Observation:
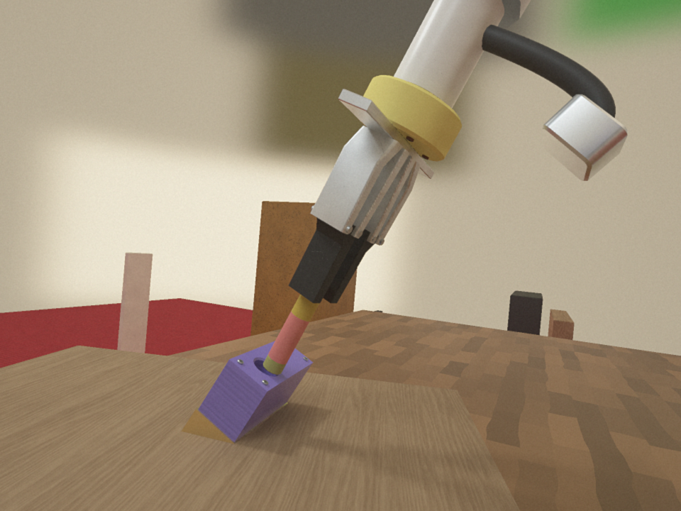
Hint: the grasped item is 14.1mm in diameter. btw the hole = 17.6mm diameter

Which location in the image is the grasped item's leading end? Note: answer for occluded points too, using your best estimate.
(271, 369)
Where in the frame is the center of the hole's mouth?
(266, 366)
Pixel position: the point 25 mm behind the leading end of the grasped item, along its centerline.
(288, 338)
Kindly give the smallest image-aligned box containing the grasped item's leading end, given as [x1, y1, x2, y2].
[263, 363, 279, 374]
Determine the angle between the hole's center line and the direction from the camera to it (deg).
64
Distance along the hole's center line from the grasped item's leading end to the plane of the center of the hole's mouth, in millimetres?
1.5 mm
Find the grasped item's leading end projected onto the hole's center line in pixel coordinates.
(267, 365)
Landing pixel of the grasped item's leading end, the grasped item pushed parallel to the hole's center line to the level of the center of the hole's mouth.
(270, 371)
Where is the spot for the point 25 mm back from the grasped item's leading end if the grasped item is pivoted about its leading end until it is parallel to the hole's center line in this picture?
(290, 339)
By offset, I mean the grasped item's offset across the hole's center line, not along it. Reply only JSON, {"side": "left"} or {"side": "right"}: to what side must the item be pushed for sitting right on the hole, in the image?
{"side": "left"}
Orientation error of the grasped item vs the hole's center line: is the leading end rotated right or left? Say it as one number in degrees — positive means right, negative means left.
4
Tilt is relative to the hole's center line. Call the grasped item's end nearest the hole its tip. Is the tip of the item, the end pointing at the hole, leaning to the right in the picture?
Yes
